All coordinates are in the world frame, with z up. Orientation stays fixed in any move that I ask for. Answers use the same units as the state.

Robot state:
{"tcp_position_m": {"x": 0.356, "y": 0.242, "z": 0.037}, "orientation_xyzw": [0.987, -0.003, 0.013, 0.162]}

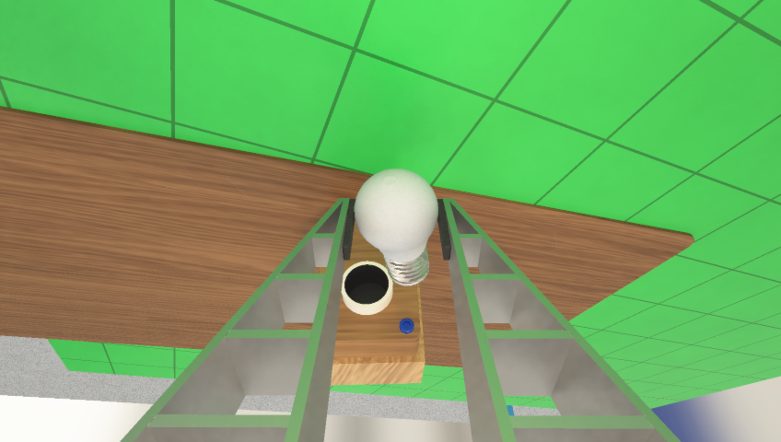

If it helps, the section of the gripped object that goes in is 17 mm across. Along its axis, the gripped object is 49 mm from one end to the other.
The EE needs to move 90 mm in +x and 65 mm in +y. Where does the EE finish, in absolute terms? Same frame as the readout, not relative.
{"x": 0.446, "y": 0.307, "z": 0.037}
